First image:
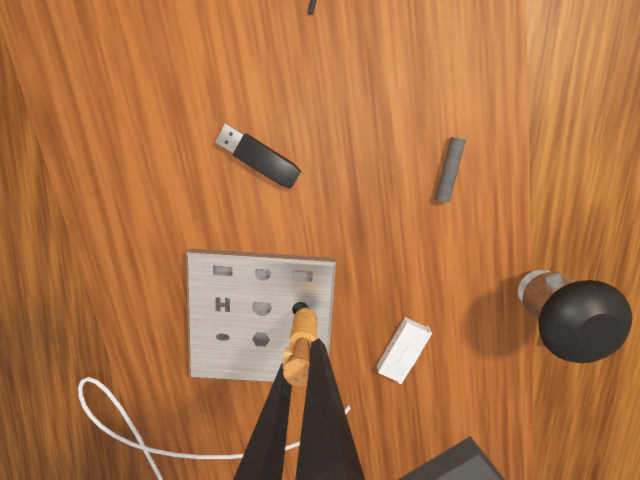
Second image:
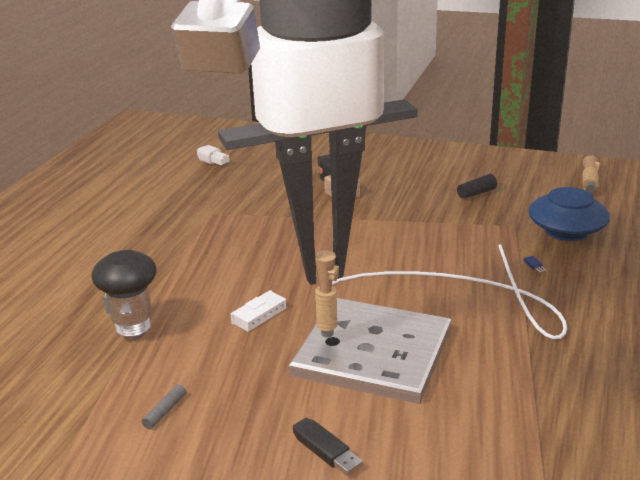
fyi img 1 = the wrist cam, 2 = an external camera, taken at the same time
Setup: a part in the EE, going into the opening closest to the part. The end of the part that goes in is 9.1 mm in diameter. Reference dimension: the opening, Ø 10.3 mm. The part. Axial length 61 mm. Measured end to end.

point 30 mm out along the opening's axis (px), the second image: (331, 304)
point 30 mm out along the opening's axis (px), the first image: (296, 332)
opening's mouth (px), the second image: (332, 341)
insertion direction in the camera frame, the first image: [0.00, -0.26, 0.97]
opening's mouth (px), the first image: (300, 309)
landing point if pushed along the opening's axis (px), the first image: (306, 310)
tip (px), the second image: (327, 333)
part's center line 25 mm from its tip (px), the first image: (303, 334)
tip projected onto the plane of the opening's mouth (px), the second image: (327, 340)
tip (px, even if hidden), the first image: (306, 314)
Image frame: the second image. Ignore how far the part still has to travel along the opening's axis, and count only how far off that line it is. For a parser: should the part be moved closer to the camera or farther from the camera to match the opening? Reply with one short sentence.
It should be moved closer to the camera.
